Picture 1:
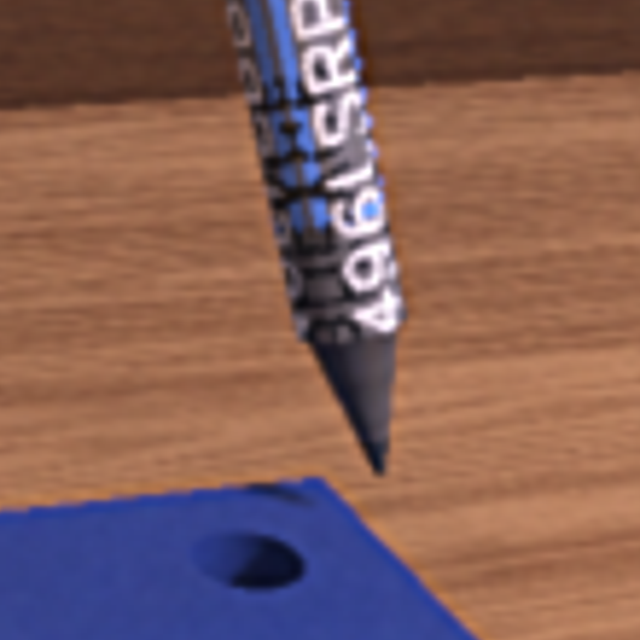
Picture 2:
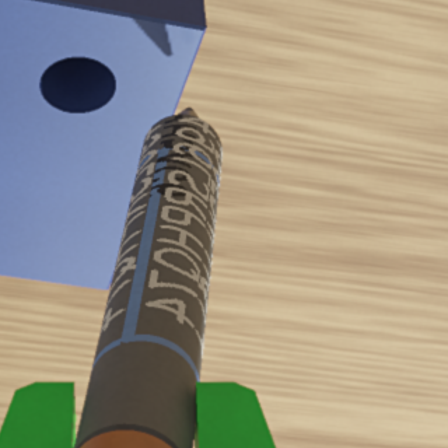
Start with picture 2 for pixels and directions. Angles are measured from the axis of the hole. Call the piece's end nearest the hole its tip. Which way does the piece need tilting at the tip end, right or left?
Left

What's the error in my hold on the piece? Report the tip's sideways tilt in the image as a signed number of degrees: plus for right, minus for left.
6°

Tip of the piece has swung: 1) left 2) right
2

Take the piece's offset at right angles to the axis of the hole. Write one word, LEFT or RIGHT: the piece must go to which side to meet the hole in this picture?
LEFT

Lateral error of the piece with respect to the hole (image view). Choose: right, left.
Right

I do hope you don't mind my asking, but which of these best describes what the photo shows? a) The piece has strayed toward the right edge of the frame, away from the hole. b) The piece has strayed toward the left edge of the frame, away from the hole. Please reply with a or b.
a

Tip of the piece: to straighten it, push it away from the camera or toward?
Toward

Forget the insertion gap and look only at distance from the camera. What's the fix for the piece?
Move it toward the camera.

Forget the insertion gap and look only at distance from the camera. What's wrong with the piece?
Too far from the camera.

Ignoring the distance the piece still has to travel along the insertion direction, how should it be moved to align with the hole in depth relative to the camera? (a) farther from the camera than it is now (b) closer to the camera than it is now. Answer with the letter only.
b
